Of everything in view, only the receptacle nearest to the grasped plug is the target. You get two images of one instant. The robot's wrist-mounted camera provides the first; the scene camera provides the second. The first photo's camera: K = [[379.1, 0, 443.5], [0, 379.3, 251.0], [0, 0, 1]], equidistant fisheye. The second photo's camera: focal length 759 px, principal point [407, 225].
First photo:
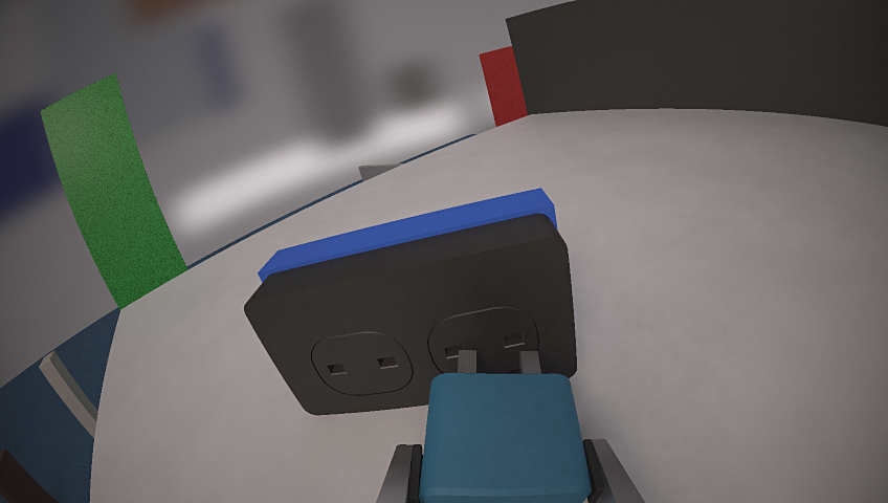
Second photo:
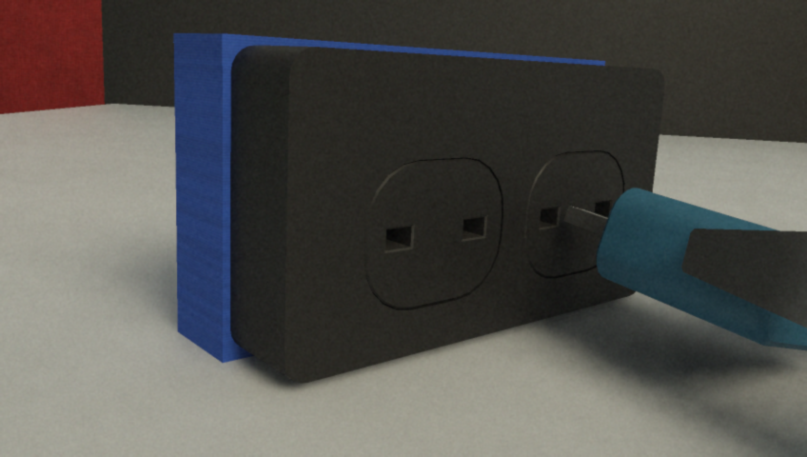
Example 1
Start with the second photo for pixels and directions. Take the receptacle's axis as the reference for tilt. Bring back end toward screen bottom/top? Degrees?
Toward screen top, 6°
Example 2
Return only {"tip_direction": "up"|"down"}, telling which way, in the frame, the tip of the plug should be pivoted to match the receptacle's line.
{"tip_direction": "down"}
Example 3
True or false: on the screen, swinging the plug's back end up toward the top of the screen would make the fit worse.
False
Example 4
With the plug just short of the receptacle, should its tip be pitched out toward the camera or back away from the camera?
Out toward the camera
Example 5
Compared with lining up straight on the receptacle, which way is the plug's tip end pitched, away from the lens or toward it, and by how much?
Away from the lens, 2°
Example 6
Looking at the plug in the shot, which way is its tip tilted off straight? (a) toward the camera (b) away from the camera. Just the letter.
b
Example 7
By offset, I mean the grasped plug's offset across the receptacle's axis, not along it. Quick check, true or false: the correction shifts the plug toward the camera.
True
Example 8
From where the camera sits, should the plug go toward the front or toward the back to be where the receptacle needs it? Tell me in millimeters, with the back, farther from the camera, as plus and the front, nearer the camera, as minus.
-4.9 mm
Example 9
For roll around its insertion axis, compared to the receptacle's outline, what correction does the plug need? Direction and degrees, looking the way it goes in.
Counterclockwise 14°
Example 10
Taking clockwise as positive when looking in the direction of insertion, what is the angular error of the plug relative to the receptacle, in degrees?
14°
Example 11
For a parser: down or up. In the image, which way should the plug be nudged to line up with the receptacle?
up
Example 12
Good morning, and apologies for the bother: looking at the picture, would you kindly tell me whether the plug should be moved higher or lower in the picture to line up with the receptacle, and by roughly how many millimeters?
Higher, by 0.7 mm
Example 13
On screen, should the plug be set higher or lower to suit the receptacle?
higher
